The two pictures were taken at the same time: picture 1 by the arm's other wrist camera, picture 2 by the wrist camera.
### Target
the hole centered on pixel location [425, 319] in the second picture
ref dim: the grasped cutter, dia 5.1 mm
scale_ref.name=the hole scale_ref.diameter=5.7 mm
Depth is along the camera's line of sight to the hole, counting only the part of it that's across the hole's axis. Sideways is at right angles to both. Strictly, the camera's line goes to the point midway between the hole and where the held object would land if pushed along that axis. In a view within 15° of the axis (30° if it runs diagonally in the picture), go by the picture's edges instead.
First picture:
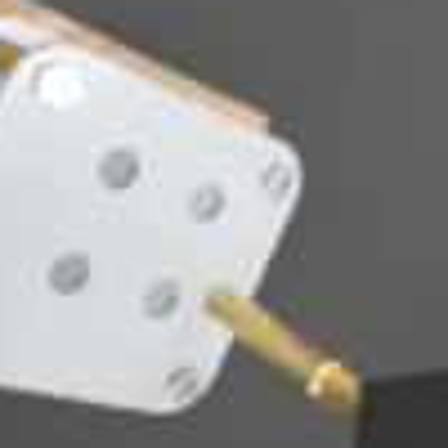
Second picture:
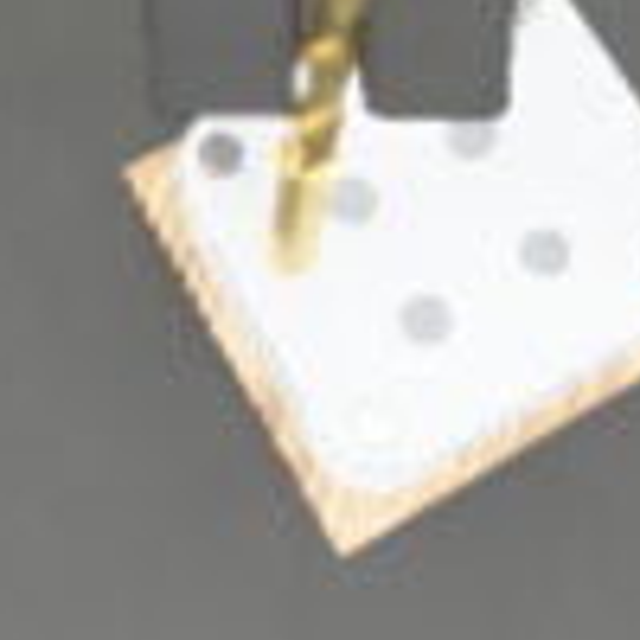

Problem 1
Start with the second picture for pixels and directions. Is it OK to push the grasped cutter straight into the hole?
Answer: No. Swing the grasped cutter's tail end 3° toward the camera, pivoting on its leading end. Shift the grasped cutter 15.0 mm right and 3.4 mm toward the camera. Then slide it straight in.
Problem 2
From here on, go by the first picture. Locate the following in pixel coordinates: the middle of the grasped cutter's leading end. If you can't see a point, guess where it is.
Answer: (218, 299)
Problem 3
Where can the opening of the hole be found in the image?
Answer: (206, 203)
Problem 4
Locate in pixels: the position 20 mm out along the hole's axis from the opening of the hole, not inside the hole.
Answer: (291, 250)
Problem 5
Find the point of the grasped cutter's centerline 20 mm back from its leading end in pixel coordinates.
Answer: (292, 354)
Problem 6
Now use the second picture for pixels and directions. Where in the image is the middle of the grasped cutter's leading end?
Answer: (291, 257)
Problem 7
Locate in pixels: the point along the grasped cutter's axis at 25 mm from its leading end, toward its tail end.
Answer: (306, 167)
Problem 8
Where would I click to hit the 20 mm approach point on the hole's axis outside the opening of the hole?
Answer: (446, 268)
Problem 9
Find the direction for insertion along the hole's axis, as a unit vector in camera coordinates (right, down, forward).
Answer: [-0.03, 0.36, 0.93]
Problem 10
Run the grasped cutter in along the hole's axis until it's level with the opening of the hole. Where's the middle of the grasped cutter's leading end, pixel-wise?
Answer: (291, 258)
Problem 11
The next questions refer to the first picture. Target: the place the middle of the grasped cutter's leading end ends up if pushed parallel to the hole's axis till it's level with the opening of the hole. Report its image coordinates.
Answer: (216, 298)
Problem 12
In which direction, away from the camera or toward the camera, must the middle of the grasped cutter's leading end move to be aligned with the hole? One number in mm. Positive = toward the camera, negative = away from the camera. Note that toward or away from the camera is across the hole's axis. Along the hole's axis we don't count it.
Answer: 10.9
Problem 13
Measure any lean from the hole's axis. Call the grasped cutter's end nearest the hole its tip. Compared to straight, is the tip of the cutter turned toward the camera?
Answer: No
